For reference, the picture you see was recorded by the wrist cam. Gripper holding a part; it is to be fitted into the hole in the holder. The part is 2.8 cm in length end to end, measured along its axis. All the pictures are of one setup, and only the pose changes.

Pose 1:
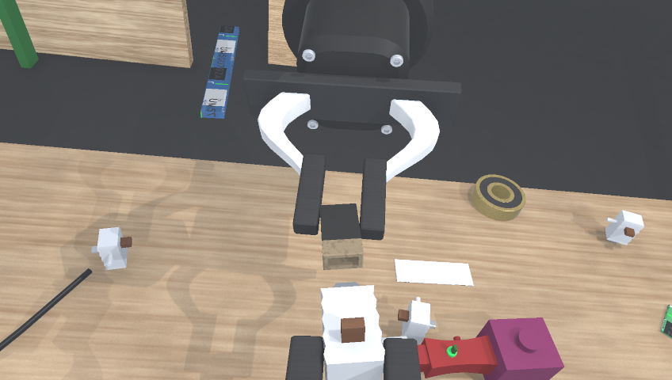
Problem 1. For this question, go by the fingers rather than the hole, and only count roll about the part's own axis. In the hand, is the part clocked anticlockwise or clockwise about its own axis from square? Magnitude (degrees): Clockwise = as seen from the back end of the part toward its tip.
0°
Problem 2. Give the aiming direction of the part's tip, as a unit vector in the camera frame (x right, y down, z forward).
[-0.06, -0.62, 0.78]

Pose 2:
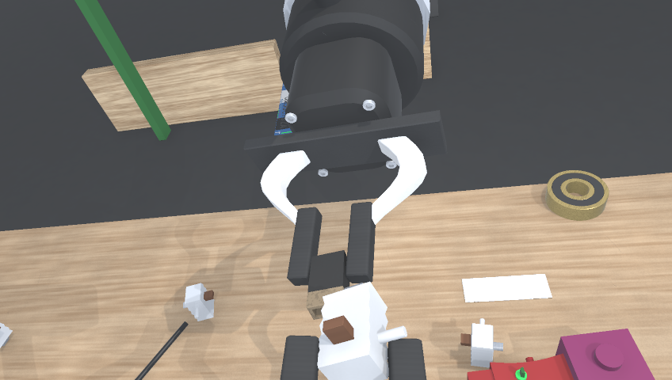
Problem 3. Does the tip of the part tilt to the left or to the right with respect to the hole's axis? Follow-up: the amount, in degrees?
1° right
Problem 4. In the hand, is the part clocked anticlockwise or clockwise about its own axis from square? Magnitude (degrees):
27° anticlockwise
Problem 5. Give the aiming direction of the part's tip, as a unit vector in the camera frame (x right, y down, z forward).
[0.06, -0.58, 0.82]
